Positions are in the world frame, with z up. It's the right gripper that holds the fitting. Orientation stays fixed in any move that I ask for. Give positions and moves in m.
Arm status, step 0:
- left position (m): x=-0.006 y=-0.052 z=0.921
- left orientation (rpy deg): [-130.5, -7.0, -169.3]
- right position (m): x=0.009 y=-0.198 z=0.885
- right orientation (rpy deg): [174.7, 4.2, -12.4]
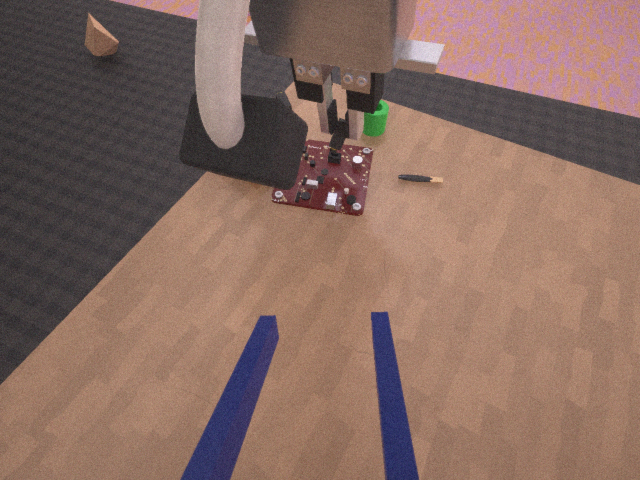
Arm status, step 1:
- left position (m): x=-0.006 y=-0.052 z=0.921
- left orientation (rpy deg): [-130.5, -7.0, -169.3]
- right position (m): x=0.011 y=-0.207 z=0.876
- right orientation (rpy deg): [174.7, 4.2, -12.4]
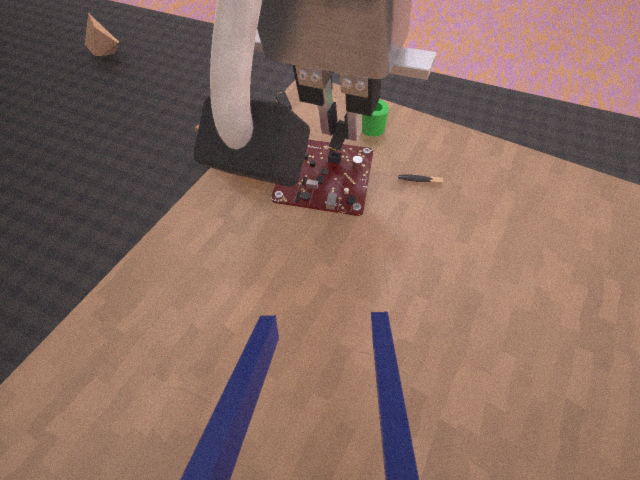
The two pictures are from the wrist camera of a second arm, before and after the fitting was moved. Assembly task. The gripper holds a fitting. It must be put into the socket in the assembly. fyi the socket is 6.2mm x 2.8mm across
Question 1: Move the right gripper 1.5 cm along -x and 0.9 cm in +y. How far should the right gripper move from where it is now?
x=-0.015 y=0.009 z=0.000

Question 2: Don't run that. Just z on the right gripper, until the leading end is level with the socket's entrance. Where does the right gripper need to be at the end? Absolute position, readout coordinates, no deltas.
x=0.011 y=-0.207 z=0.874

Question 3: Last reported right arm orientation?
[174.7, 4.2, -12.4]
